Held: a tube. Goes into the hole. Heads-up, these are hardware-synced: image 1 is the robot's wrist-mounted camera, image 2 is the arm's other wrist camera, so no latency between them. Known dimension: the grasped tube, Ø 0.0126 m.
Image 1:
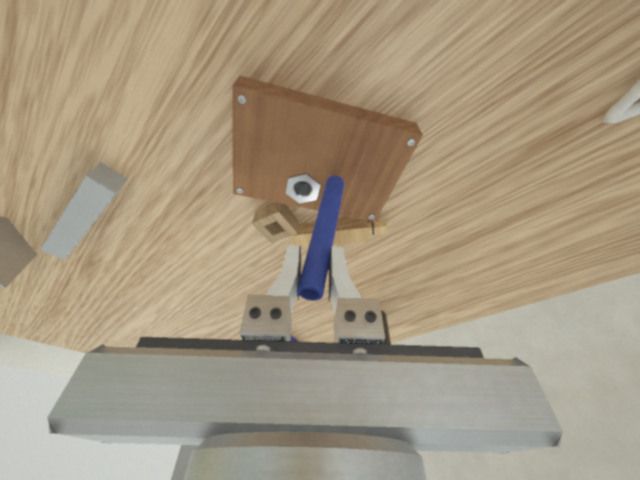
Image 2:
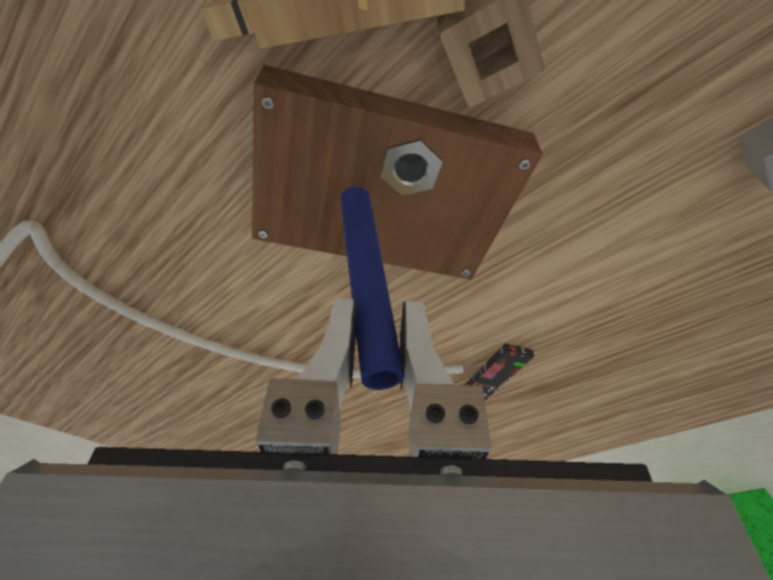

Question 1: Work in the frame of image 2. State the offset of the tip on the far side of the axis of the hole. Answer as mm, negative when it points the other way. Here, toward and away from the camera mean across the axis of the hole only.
11
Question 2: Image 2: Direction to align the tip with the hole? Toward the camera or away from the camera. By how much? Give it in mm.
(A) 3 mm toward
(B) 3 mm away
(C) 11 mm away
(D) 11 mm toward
D
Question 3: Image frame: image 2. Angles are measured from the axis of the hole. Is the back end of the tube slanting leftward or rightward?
It slants rightward.
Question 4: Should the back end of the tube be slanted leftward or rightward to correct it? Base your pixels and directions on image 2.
It should be slanted leftward.
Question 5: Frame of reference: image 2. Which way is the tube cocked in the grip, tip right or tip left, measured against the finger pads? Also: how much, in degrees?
9° left
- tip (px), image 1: [335, 183]
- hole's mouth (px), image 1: [302, 189]
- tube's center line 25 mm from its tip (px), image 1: [329, 207]
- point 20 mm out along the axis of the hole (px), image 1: [300, 207]
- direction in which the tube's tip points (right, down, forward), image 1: [0.17, -0.73, 0.66]
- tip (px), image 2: [355, 199]
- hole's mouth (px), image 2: [410, 169]
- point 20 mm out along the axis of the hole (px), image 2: [412, 198]
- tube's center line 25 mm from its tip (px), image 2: [361, 237]
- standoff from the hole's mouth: 7 mm
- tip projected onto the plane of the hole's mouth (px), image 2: [356, 190]
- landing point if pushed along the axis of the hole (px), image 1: [335, 177]
